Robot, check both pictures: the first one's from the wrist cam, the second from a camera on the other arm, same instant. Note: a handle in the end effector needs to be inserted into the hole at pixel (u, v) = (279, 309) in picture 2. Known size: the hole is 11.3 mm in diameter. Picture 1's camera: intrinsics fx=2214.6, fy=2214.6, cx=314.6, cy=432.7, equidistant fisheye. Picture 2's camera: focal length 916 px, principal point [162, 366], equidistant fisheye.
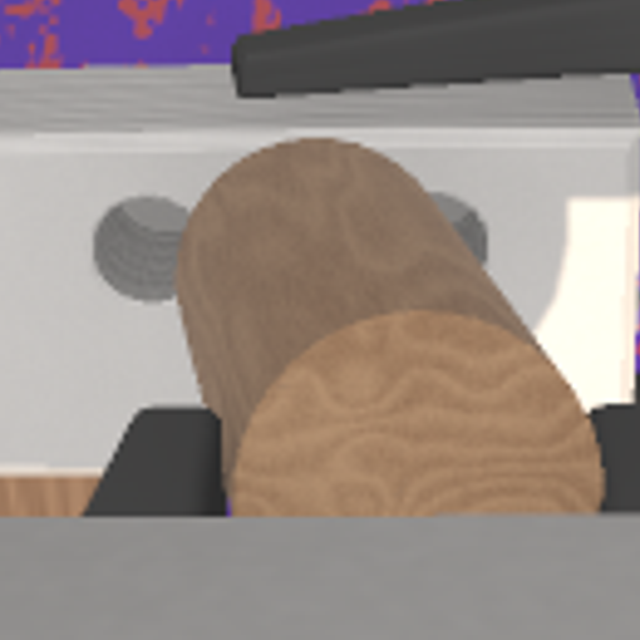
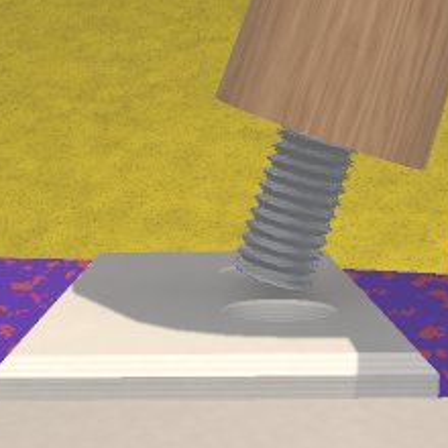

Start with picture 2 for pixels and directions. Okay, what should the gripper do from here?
Tilt the handle's rear end 19 degrees left and 4 degrees away from the camera, pivoting on its tip. Move the handle 0.9 mm right and 12.0 mm towards the camera. Then guide it straight in.
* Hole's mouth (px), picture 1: [430, 249]
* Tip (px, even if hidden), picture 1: [306, 257]
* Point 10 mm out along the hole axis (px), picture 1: [431, 293]
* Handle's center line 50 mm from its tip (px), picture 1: [338, 325]
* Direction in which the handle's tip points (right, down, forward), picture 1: [-0.05, -0.18, 0.98]
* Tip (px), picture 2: [271, 276]
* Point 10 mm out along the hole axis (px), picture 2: [279, 213]
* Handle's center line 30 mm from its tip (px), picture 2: [354, 30]
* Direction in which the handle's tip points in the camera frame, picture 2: [-0.29, 0.89, 0.35]
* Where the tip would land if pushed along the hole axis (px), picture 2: [271, 290]
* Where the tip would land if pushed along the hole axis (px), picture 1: [307, 250]
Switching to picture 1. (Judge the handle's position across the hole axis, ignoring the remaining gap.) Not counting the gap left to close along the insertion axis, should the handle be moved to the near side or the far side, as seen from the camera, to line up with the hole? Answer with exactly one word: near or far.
near
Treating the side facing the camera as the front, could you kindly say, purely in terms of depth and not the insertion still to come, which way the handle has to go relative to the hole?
Toward the front
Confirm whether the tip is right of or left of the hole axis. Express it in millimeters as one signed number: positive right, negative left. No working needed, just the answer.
-12.1
